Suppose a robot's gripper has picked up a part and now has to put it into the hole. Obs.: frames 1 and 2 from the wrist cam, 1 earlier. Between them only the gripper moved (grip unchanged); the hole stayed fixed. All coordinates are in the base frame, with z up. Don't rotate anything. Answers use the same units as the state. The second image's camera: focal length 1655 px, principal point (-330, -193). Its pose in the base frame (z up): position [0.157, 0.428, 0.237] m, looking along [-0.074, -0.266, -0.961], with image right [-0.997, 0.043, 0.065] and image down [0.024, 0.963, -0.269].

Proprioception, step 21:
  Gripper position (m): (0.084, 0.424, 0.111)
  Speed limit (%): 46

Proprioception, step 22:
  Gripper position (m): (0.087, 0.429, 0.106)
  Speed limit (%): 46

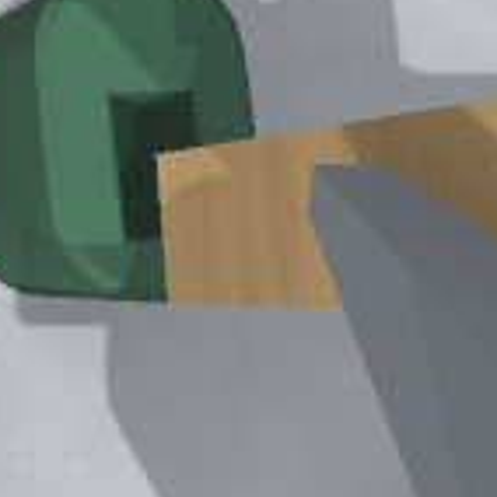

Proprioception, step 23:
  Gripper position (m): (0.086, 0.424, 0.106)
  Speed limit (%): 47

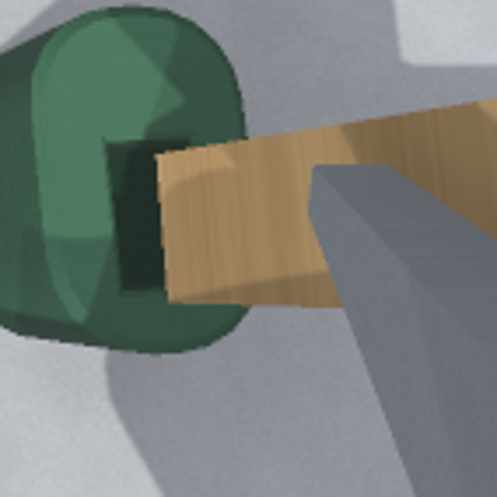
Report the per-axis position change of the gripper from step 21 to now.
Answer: (0.002, 0.000, -0.005)
